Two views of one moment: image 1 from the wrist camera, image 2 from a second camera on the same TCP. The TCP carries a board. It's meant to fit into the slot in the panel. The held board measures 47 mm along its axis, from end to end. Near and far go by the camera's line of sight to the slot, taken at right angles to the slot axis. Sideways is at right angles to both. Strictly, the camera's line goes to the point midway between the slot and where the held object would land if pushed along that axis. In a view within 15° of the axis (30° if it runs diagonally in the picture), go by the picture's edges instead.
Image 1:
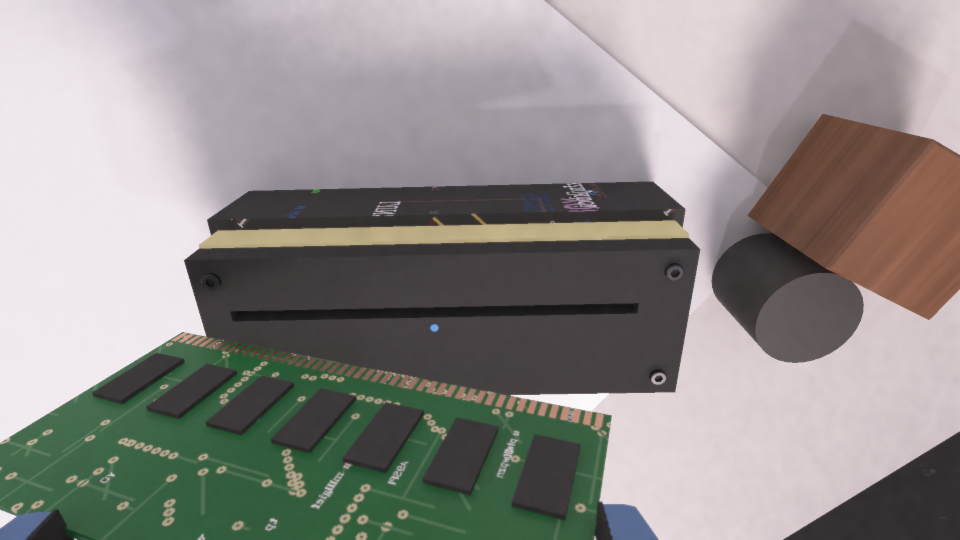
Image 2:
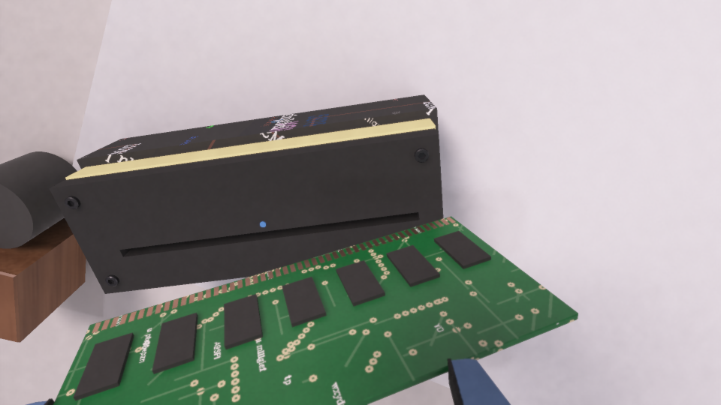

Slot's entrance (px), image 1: (433, 312)
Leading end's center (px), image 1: (367, 370)
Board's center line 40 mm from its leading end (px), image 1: (223, 530)
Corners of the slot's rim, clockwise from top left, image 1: (235, 311), (633, 303), (631, 313), (238, 321)
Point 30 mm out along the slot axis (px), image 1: (420, 389)
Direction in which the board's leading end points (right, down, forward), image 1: [0.32, -0.40, 0.86]
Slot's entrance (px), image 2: (266, 235)
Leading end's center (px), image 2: (290, 266)
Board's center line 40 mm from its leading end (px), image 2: (325, 380)
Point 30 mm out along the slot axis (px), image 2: (240, 293)
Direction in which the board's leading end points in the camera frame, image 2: [-0.31, -0.37, 0.87]
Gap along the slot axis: 22.0 mm
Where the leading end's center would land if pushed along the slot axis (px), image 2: (301, 228)
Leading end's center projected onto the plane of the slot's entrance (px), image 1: (384, 317)
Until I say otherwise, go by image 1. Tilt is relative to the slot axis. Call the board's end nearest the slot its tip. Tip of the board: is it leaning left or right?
Right.
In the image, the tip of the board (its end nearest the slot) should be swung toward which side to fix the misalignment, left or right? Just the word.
left
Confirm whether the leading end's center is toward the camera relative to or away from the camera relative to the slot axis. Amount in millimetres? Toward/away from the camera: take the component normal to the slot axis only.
Away, 4.5 mm
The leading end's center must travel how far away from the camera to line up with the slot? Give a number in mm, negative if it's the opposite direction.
-4.5
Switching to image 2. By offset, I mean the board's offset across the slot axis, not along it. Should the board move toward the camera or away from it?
away
